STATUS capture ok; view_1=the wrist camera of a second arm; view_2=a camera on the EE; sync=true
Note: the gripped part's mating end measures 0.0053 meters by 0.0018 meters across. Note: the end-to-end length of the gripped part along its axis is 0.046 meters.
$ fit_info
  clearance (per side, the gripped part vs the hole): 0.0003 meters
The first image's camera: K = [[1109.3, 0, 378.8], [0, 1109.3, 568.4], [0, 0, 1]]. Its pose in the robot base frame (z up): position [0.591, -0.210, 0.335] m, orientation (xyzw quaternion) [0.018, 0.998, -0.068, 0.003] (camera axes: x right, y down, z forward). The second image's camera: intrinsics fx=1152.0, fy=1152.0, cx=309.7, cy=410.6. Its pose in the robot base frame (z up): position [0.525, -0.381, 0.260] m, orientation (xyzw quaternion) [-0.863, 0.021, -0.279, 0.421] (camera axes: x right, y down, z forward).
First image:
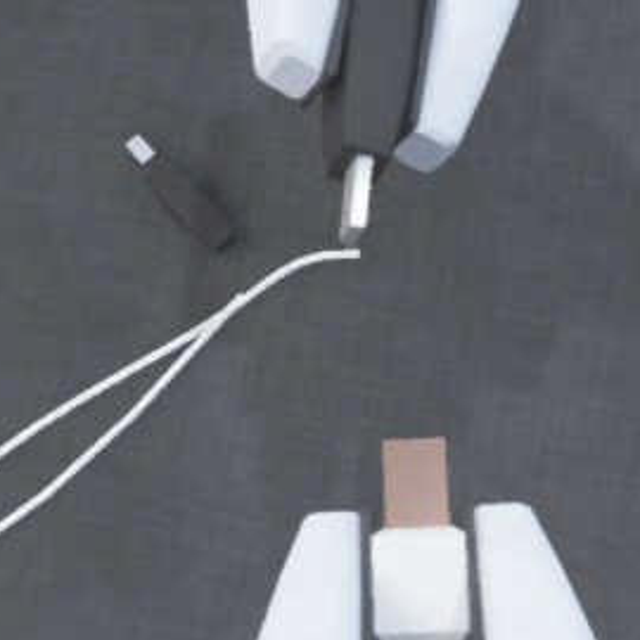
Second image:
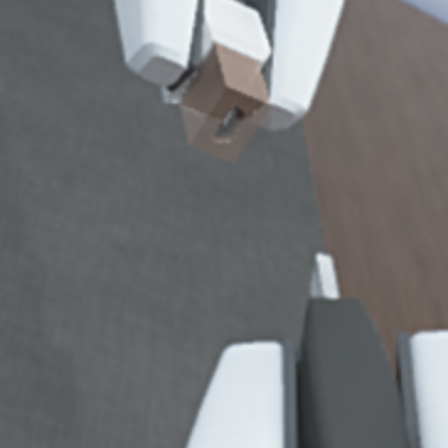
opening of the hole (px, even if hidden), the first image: (414, 456)
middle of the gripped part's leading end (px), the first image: (351, 235)
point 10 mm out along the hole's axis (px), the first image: (410, 378)
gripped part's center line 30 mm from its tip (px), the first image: (371, 33)
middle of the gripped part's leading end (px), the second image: (320, 270)
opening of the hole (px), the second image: (230, 126)
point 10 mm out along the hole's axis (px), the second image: (242, 170)
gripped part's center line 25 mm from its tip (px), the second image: (347, 416)
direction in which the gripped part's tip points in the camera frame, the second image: [-0.11, -0.71, 0.70]
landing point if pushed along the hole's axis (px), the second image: (277, 132)
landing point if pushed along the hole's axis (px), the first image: (358, 453)

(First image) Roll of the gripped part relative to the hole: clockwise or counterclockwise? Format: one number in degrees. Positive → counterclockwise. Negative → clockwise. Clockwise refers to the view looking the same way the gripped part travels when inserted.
24

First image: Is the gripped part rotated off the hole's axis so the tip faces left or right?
left

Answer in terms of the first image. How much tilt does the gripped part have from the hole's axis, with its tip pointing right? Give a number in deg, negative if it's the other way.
-7

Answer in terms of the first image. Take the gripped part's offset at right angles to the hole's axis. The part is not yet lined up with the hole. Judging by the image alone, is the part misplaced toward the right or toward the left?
Toward the left

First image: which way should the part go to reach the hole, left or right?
right

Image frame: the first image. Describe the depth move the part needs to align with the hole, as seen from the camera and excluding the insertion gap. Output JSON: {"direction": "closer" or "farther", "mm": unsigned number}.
{"direction": "farther", "mm": 2}

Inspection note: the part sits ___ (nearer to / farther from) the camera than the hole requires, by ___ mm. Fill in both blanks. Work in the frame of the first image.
Nearer to, 2 mm

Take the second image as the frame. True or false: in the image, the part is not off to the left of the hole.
True

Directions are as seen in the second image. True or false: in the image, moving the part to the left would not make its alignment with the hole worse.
True
